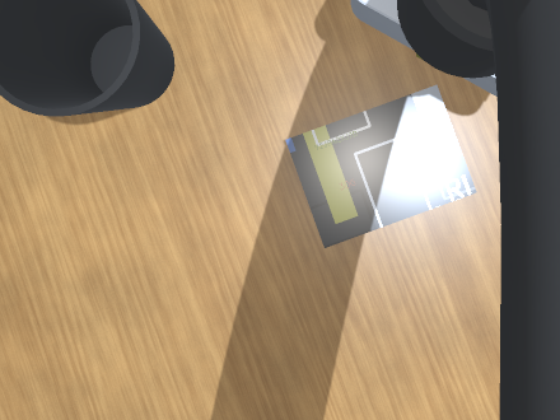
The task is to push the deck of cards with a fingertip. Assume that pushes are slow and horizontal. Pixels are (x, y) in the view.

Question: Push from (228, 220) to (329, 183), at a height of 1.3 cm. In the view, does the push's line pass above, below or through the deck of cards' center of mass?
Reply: Through it

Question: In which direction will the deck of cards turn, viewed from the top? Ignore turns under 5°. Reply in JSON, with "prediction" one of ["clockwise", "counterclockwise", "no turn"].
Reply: {"prediction": "no turn"}
